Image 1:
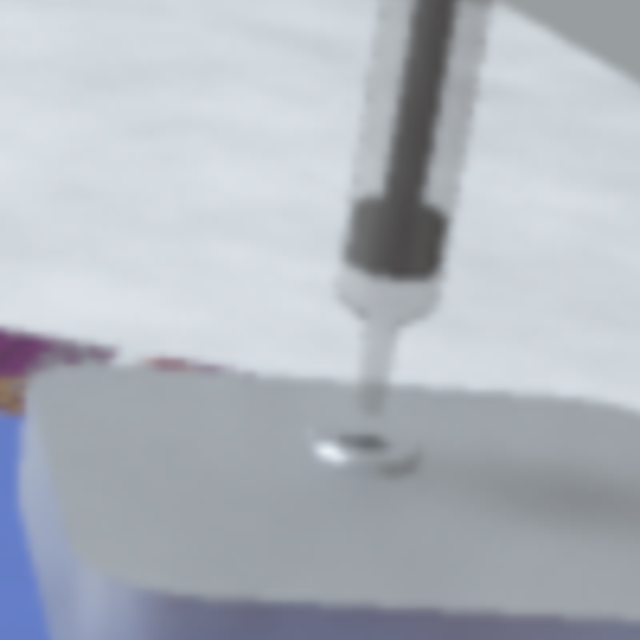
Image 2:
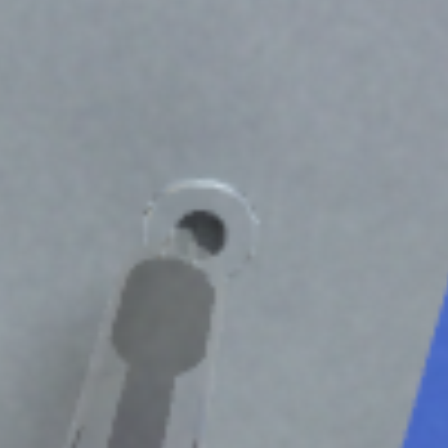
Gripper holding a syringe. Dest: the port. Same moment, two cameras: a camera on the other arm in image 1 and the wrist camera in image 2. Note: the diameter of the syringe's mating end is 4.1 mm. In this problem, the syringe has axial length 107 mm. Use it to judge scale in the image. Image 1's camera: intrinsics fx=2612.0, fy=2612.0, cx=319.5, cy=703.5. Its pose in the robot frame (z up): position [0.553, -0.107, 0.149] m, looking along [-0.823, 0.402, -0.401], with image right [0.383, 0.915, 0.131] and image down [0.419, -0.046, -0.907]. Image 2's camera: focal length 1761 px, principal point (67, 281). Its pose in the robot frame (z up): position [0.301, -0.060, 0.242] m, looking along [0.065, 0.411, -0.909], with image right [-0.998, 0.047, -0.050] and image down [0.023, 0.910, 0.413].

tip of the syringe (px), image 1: (368, 409)
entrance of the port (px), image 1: (365, 442)
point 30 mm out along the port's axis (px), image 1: (403, 181)
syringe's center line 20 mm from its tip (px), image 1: (396, 239)
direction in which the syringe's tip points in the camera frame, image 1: [-0.14, 0.86, 0.48]
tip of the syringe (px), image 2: (181, 241)
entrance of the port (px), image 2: (200, 235)
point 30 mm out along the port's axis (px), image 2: (205, 355)
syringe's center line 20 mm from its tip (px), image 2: (164, 315)
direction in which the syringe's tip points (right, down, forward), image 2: [0.14, -0.39, 0.91]
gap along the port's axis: 4.7 mm
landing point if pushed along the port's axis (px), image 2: (180, 224)
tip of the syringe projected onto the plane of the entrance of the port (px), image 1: (362, 449)

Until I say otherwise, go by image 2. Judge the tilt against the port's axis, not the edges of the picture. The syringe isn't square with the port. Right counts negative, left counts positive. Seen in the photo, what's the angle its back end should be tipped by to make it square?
-5°

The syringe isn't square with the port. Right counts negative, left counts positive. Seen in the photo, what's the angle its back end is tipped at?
5°

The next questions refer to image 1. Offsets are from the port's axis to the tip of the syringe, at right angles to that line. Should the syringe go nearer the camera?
No
